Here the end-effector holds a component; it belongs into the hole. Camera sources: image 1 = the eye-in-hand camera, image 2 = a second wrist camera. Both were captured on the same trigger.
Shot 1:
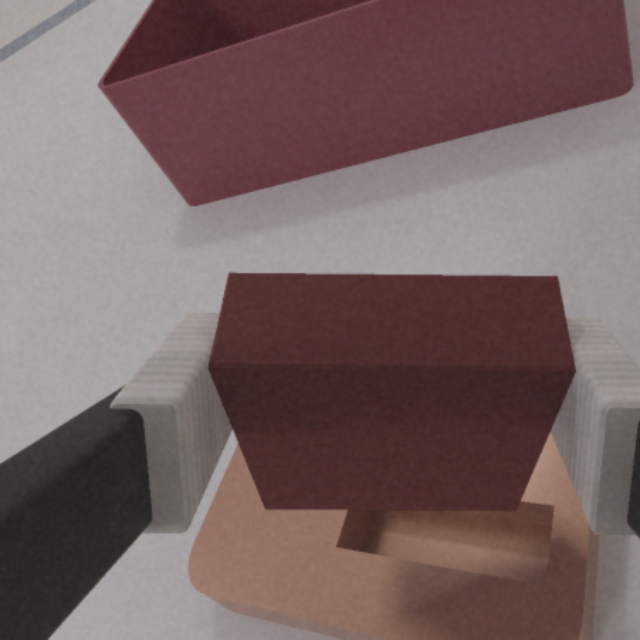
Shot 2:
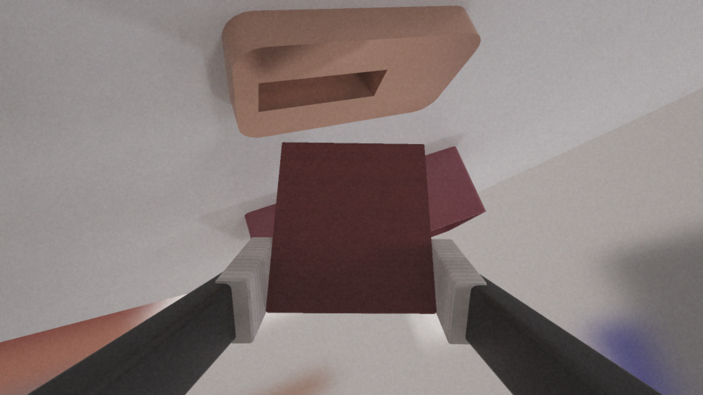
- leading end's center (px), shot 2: (353, 153)
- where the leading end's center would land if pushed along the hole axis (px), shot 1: (432, 524)
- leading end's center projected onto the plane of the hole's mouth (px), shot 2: (329, 90)
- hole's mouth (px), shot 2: (323, 90)
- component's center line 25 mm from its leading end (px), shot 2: (352, 208)
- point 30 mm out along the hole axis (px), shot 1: (405, 478)
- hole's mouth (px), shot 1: (441, 527)
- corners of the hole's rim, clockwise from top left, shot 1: (357, 479), (554, 505), (545, 585), (336, 547)
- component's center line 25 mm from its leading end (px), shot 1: (392, 424)
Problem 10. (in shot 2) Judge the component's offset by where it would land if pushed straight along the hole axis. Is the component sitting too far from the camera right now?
Yes
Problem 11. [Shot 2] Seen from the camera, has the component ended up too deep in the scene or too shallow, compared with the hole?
Too deep
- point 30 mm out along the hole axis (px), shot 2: (345, 148)
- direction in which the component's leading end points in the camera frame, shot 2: [0.01, -0.94, 0.34]
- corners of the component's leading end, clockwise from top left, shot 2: (283, 142), (422, 144), (414, 163), (291, 161)
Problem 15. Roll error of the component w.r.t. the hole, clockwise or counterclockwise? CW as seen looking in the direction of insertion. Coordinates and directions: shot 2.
counterclockwise
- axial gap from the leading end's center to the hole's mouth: 3.25 cm
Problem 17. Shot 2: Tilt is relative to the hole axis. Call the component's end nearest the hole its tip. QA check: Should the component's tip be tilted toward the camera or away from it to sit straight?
The tip should be tilted 8° toward the camera.
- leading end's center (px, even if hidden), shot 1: (391, 470)
